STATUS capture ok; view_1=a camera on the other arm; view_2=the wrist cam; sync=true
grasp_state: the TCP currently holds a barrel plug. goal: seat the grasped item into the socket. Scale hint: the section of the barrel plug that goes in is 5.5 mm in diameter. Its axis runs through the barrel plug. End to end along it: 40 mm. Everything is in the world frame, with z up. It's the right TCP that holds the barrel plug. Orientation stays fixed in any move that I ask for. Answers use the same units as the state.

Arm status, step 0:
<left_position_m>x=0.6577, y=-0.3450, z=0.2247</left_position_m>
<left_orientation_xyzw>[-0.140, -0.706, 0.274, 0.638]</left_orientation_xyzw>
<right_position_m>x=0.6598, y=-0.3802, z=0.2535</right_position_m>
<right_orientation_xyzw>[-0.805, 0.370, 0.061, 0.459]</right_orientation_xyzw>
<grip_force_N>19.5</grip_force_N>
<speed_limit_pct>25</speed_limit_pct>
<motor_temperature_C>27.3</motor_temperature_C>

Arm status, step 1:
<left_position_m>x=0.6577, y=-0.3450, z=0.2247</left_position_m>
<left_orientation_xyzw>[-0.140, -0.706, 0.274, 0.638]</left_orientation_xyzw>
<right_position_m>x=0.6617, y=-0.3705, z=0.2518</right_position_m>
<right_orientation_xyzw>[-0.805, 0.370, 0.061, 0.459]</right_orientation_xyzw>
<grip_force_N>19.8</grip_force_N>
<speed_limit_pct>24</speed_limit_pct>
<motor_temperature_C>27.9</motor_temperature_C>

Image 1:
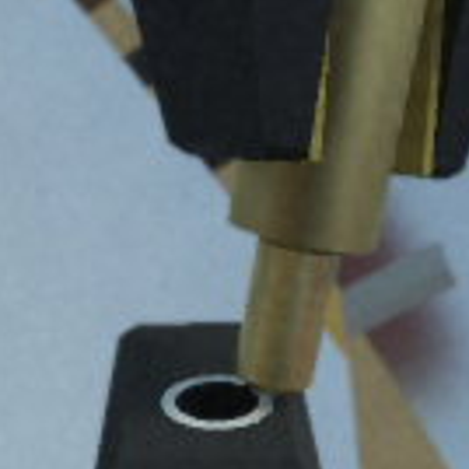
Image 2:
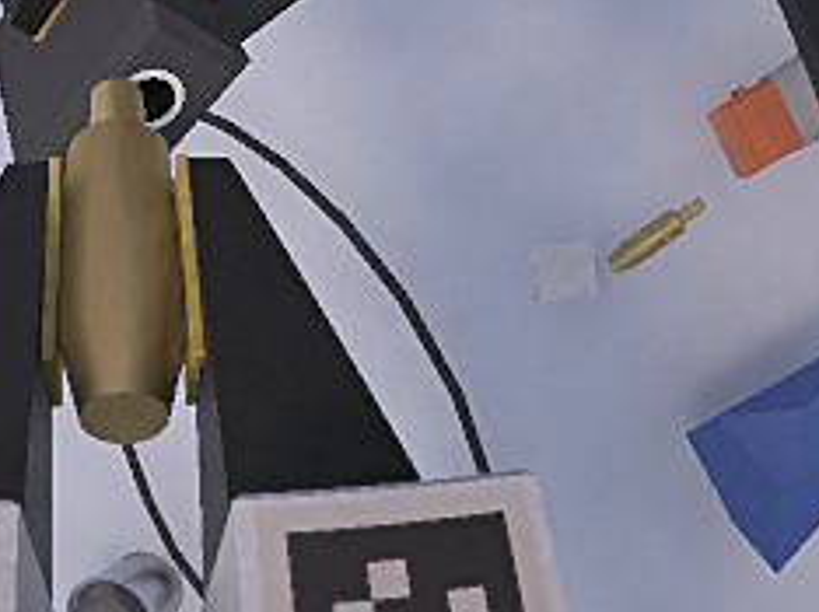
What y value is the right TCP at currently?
-0.3705

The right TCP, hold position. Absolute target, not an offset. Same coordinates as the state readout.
x=0.6617, y=-0.3705, z=0.2518

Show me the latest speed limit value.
24%
